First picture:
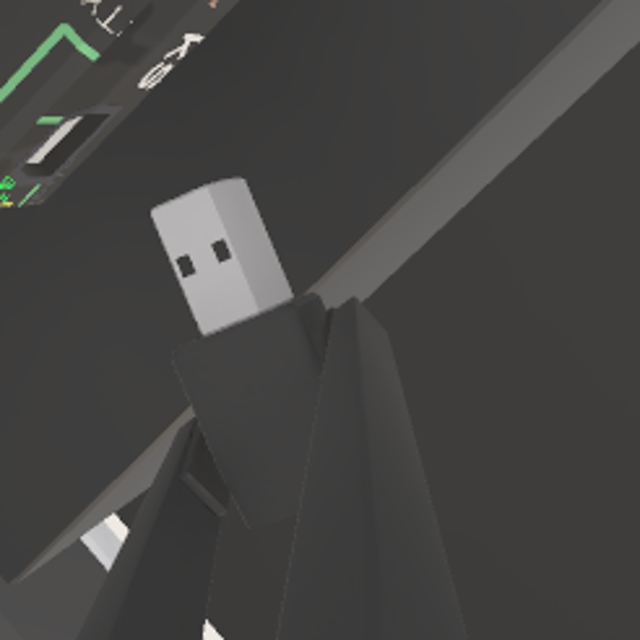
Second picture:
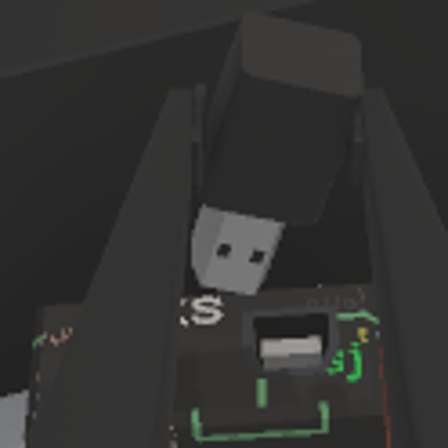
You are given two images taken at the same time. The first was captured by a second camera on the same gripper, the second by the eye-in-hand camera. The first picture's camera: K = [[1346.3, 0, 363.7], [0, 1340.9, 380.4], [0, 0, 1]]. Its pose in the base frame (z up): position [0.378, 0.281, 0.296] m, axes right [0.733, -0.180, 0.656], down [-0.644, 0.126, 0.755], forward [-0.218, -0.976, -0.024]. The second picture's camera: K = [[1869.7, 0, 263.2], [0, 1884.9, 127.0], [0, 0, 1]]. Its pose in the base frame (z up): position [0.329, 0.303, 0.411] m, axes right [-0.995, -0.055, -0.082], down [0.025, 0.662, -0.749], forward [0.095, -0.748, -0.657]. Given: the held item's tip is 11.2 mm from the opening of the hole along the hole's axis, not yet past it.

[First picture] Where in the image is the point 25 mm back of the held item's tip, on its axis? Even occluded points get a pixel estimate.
[300, 453]

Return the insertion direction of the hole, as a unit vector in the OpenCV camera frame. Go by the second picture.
[0.08, 0.75, 0.66]

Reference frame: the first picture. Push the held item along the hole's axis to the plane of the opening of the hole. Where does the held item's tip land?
[109, 100]

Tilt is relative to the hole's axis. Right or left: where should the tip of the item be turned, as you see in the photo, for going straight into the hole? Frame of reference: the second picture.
right

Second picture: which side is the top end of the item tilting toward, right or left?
right

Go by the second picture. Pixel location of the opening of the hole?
[290, 341]

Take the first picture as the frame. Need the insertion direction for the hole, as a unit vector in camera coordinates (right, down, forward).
[-0.66, -0.75, 0.02]

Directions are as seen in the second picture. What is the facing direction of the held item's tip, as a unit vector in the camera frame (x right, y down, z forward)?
[-0.26, 0.74, 0.62]

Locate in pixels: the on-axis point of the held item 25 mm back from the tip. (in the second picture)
[290, 87]

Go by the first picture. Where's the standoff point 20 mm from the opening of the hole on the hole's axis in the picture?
[208, 313]

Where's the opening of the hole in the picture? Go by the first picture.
[61, 145]

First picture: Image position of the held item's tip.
[191, 194]

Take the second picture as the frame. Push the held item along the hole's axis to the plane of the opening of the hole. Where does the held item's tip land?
[237, 339]

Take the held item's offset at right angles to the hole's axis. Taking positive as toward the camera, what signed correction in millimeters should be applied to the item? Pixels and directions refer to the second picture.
+1.2 mm

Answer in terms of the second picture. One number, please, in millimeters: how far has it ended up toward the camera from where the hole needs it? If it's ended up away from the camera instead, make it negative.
-1.2 mm

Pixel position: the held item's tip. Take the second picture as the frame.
[227, 267]

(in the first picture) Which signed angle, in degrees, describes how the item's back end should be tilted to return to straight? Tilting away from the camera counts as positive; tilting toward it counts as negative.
-7.3°

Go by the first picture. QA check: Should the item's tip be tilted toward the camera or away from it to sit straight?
The tip should be tilted 7.3° away from the camera.

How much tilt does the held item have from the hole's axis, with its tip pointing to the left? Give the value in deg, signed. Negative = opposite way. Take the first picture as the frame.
-18.2

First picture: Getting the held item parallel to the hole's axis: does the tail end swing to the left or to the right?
Right
